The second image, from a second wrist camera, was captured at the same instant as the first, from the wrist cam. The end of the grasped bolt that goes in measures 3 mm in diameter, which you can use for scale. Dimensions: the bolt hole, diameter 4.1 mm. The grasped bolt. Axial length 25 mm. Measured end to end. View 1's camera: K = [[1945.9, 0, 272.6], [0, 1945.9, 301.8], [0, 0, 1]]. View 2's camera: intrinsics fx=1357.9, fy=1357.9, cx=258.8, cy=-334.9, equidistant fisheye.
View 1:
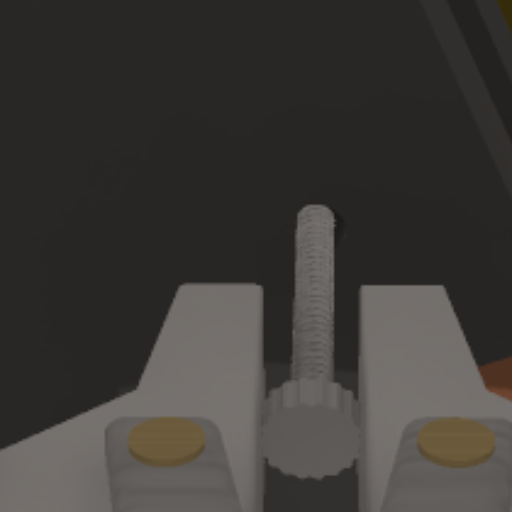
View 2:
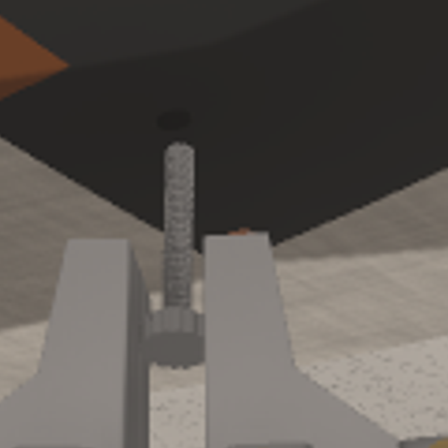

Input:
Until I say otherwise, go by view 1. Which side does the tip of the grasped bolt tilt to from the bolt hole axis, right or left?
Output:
Left
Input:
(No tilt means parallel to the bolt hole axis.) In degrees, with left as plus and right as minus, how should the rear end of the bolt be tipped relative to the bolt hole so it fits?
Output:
+12°
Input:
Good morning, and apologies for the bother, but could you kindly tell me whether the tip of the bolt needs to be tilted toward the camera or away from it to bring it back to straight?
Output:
Away
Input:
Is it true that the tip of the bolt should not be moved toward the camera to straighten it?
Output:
Yes
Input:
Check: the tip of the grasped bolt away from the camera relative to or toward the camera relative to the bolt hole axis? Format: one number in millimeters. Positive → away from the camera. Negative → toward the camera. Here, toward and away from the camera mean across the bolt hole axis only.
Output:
-2
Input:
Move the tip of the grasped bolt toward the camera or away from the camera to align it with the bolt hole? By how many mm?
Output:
Away, 2 mm
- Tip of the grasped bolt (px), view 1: (315, 218)
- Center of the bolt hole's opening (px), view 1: (320, 228)
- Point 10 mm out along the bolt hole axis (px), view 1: (298, 289)
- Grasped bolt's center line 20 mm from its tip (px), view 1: (311, 392)
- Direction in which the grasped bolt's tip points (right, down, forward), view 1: [0.03, -0.64, 0.77]
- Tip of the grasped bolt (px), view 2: (180, 151)
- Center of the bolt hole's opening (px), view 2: (174, 120)
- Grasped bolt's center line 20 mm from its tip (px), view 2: (177, 307)
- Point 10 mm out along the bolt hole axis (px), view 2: (189, 202)
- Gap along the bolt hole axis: 3 mm
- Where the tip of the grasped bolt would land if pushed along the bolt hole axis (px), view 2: (176, 131)
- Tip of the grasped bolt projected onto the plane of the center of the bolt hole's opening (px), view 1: (321, 203)
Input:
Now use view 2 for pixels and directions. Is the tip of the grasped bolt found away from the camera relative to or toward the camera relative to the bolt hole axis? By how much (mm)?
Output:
Away, 2 mm
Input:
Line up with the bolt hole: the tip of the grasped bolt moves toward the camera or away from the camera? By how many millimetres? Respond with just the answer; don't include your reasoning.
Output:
Toward, 2 mm
